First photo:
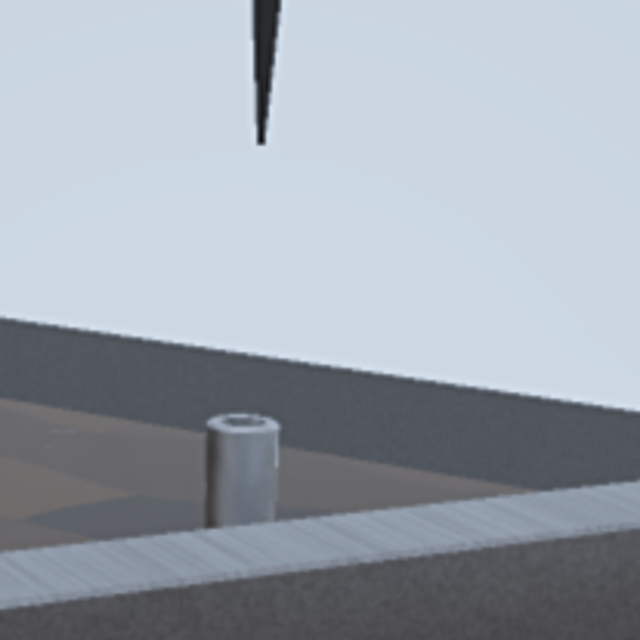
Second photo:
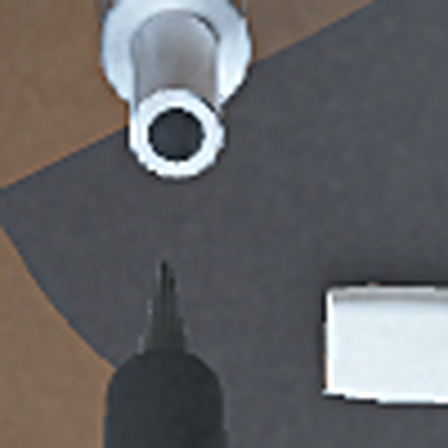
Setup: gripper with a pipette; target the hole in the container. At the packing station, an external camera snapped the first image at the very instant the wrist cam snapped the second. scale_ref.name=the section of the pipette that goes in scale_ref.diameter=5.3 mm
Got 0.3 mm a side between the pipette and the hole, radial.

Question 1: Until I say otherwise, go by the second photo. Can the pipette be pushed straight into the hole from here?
Not yet. Move the pipette 1 mm right. Then slide it straight in.
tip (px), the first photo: (260, 145)
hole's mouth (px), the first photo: (243, 422)
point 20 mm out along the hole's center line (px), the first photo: (249, 269)
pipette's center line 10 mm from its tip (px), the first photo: (264, 63)
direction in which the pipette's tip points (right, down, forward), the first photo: [-0.04, 0.96, 0.29]
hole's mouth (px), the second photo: (176, 135)
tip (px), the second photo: (164, 266)
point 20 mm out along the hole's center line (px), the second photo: (177, 202)
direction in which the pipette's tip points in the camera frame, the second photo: [-0.03, -0.30, 0.95]
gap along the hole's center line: 36 mm
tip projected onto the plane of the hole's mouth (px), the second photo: (165, 138)
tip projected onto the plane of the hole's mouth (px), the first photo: (249, 423)
